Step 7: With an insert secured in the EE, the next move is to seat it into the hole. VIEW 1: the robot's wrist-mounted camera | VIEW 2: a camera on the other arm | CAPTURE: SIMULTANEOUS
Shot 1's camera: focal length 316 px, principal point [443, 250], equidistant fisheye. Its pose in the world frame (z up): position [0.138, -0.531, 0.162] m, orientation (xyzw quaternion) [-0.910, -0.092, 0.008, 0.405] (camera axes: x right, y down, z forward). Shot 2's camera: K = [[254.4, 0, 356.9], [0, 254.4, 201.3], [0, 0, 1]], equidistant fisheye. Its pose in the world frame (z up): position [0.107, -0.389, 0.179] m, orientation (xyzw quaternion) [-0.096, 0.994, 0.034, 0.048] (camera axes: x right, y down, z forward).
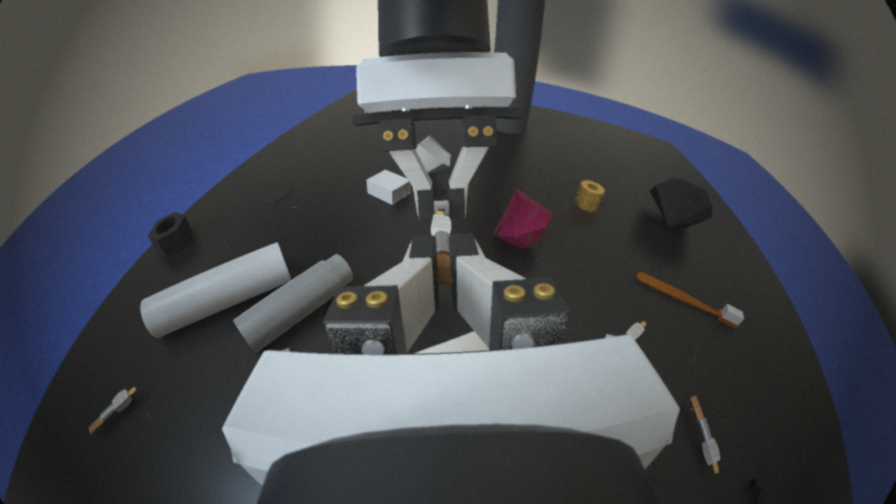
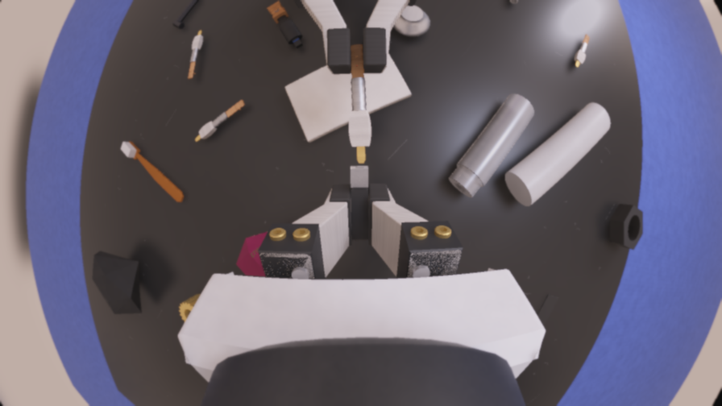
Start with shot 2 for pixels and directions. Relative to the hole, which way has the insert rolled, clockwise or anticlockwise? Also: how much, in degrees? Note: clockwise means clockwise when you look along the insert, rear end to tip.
Hard to tell from this view: probably between 43 degrees clockwise and 6 degrees clockwise. A closer look or another angle would help.
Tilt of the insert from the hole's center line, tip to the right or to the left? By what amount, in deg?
1 degree right
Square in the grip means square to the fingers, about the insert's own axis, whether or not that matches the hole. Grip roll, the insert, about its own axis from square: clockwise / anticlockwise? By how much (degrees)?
Unclear from this view: somewhere between 31 degrees clockwise and 6 degrees anticlockwise. A closer look or another angle would help.
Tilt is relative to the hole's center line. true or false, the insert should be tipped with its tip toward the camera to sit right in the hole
false
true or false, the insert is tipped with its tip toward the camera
true
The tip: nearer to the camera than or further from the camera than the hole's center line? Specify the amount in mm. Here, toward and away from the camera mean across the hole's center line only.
0.1 mm further
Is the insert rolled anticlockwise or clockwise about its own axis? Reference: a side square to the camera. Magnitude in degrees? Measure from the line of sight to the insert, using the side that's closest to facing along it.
Unclear from this view: probably between 36 degrees clockwise and 22 degrees anticlockwise. A closer look or another angle would help.
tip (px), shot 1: [439, 211]
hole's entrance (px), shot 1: [441, 210]
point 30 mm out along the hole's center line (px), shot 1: [442, 231]
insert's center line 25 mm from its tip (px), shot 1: [441, 238]
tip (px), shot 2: [361, 163]
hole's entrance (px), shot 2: [359, 167]
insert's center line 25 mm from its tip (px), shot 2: [359, 107]
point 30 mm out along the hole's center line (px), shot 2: [358, 99]
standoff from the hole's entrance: 1.9 mm
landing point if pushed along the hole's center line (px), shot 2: [361, 167]
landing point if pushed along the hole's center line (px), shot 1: [439, 210]
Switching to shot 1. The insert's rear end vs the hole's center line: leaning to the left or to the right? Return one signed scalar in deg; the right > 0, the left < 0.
1
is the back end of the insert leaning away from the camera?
yes
